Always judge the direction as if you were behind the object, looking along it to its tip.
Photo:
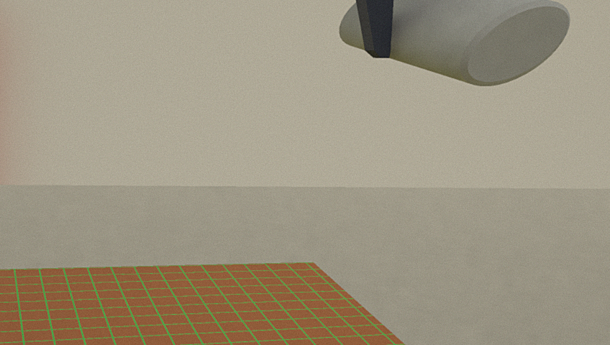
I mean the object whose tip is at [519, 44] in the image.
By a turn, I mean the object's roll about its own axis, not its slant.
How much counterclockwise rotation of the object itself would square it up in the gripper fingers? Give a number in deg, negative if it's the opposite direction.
30
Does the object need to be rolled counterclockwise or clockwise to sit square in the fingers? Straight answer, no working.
Counterclockwise
